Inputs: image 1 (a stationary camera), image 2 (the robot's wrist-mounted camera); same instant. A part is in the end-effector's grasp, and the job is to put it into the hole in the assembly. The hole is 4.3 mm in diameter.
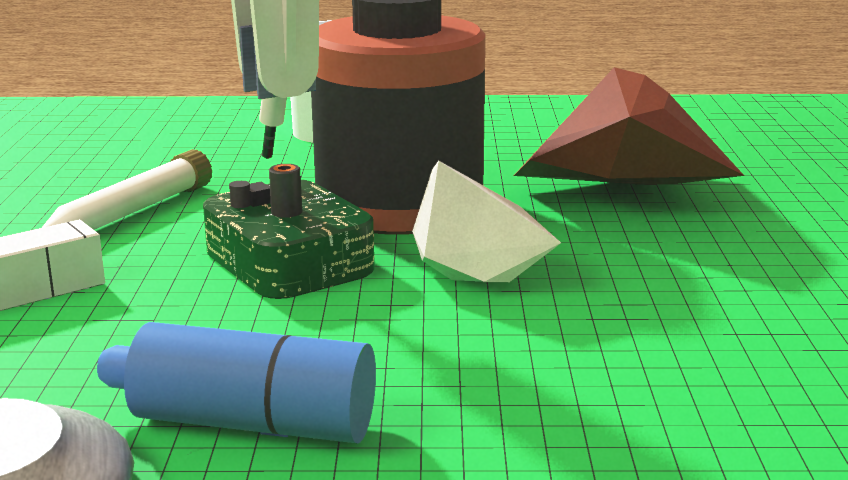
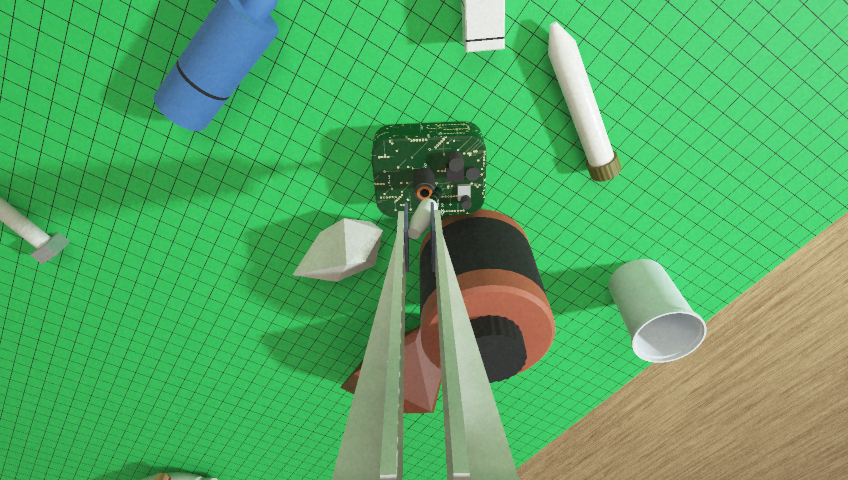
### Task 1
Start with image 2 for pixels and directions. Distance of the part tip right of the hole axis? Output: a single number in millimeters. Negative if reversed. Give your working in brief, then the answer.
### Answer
Leading end at (438, 189), hole at (424, 193)
Gap along the axis ≈ 2.6 mm
Pushed straight in, it lands at (438, 186)
Its miss has a component of 14.2 px right
Scale that way ≈ 2.26 px/mm
Offset = 14.2 / 2.26 = 6.3 mm
Final answer: +6.3
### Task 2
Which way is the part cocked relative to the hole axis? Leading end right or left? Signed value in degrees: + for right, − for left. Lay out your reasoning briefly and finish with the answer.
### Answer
Leading end at (438, 189)
30 mm back along its center line: (417, 227)
If it were straight, that would be at (441, 227)
The difference has a component of 24.8 px left
At about 2.57 px/mm, that's 24.8 / 2.57 = 9.6 mm
Its back end leans asin(9.6 / 30) = 19° that way, so its leading end points right
Final answer: +19
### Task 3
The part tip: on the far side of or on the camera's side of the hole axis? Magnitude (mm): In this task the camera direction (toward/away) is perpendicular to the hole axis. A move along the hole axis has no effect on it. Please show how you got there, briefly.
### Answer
Image 2: leading end at (438, 189), hole at (424, 193)
Image 1: leading end at (266, 156), hole at (284, 167)
Let g be the gap along the axis, d the offset away from image 2's camera, and s the offset to the right in image 2
s ≈ 6.3 mm
In image 2 it looks -1.2 mm out along the axis: 0.5 g + 0.87 d - 0.02 s = -1.2
In image 1 it looks 3.8 mm out along the axis: 0.95 g + 0.15 d + 0.28 s = 3.8
Solving: g = 2.6 mm, d = -2.7 mm
Final answer: Camera's side, 2.7 mm
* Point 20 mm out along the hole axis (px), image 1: (281, 106)
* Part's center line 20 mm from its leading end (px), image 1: (273, 103)
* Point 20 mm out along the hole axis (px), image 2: (425, 217)
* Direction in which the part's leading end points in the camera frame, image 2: [0.30, -0.57, 0.76]
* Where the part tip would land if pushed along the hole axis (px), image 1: (267, 164)
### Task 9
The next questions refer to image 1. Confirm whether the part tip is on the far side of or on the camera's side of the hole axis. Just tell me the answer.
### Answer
Far side
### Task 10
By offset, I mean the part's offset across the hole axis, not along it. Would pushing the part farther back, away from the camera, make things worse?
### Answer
Yes
